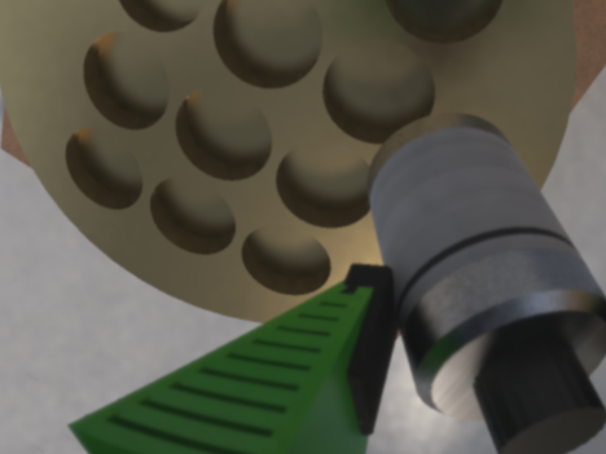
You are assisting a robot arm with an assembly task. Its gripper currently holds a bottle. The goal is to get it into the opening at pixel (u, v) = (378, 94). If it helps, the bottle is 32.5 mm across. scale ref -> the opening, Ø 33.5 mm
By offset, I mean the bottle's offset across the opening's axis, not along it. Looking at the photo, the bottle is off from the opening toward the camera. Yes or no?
Yes

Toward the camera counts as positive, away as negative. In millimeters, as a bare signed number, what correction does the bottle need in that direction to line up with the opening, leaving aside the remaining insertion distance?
-3.1

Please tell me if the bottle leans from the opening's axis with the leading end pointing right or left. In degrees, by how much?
left, 12°

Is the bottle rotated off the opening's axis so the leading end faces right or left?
left

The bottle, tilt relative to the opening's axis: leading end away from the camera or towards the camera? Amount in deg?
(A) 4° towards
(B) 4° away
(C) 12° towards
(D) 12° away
A

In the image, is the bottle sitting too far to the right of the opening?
Yes

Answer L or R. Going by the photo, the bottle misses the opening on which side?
R

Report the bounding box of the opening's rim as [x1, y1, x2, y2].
[322, 40, 434, 143]

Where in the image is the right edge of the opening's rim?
(435, 97)

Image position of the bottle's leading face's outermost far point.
(434, 223)

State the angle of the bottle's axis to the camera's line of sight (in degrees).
39°

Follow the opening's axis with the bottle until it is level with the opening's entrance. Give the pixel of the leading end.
(435, 88)
